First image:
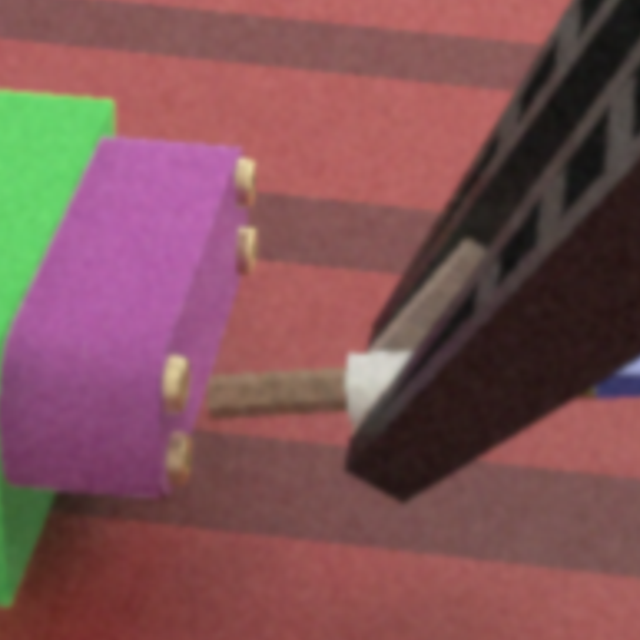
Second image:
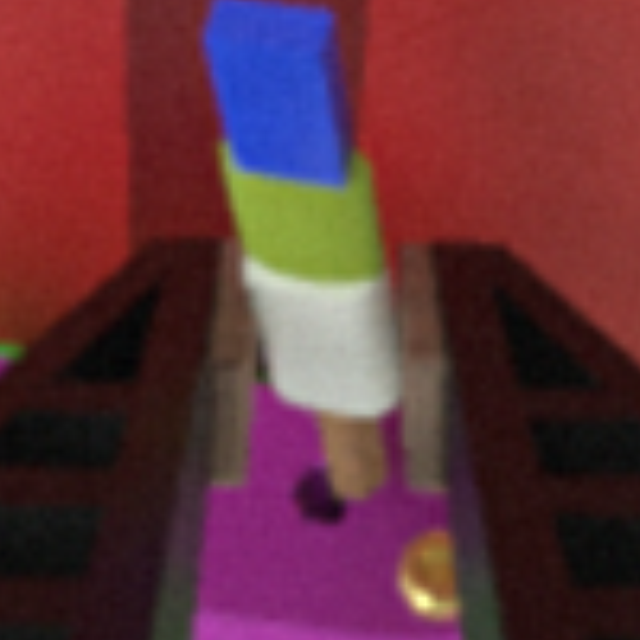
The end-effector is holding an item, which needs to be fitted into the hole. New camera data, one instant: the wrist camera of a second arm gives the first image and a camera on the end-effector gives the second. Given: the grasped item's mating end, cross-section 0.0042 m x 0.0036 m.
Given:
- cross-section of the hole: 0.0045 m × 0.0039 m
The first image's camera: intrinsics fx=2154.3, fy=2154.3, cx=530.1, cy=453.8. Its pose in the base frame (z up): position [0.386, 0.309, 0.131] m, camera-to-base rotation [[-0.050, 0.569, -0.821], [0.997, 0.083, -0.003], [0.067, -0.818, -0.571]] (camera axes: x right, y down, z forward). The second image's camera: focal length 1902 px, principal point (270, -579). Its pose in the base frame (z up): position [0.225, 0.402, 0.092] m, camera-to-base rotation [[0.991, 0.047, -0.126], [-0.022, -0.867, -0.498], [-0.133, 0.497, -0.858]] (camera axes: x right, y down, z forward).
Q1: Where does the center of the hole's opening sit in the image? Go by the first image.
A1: (186, 382)
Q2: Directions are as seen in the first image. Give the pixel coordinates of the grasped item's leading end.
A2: (210, 397)
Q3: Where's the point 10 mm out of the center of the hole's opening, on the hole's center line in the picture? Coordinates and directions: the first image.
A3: (290, 390)
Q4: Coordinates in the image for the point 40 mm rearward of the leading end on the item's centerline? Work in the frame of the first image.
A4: (633, 371)
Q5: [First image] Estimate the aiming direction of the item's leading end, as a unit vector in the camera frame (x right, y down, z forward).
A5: [-1.00, 0.06, 0.00]
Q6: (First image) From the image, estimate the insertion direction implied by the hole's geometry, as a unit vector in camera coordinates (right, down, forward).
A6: [-1.00, -0.08, 0.00]
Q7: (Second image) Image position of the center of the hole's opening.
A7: (324, 492)
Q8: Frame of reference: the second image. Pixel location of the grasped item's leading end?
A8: (357, 470)
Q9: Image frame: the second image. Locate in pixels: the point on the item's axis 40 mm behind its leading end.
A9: (286, 118)
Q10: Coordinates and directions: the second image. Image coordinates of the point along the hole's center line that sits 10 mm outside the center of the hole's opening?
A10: (323, 401)
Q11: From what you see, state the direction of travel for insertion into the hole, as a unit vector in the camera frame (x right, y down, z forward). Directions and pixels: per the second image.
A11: [0.02, 0.87, 0.50]
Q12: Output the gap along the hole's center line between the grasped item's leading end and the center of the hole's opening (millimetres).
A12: 2.7 mm
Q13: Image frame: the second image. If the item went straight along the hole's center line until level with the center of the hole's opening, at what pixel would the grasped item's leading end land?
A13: (357, 494)
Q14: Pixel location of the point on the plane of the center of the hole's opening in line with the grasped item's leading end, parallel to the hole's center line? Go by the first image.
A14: (181, 395)
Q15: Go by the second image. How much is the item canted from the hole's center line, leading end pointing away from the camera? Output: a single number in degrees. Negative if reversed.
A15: 6
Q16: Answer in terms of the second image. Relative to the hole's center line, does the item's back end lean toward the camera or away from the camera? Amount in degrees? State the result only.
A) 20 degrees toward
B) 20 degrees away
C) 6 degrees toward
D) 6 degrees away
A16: C
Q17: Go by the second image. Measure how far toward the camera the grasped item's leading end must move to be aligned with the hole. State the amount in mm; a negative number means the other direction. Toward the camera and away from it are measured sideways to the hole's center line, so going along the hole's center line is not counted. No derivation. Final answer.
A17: -0.1
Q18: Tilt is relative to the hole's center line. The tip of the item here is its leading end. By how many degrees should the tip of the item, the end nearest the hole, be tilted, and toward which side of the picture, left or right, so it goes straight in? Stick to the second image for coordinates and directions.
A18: 6° to the left
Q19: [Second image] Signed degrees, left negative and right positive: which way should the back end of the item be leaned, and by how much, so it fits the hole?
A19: +6°
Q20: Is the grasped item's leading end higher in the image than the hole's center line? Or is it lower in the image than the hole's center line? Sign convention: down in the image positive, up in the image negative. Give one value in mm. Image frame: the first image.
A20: 1.3
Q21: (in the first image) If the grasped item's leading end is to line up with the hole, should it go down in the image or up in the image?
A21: Up
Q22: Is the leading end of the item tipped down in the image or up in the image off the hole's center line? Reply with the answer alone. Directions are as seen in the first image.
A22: Down
